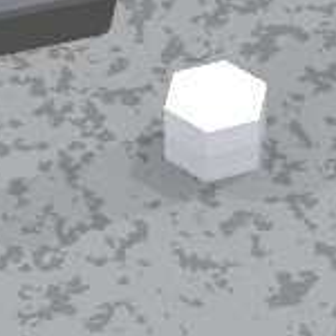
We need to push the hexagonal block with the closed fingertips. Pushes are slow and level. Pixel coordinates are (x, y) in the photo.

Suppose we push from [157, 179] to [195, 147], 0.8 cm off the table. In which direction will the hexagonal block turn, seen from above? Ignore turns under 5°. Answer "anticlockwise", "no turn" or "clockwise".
no turn
